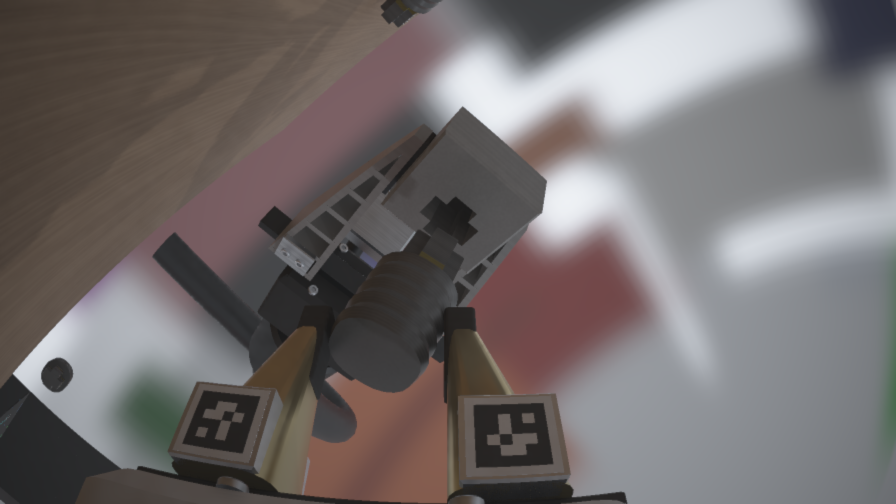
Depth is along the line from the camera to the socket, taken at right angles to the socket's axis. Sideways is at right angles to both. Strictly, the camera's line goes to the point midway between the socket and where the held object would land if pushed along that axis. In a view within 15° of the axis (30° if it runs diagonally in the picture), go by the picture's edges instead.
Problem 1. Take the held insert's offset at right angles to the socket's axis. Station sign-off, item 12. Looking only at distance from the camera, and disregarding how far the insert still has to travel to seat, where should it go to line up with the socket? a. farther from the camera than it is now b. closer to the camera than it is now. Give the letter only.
b
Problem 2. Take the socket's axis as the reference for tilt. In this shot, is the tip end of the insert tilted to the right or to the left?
It's tilted to the right.
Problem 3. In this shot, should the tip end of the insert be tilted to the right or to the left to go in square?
It should be tilted to the left.
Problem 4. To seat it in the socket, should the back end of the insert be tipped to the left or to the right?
right
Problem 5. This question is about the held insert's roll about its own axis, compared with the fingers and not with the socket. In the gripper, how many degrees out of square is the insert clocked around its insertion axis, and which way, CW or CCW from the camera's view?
28° CW
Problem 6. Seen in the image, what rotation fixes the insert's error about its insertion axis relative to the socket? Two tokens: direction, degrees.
clockwise 11
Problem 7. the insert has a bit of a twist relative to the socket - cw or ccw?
ccw
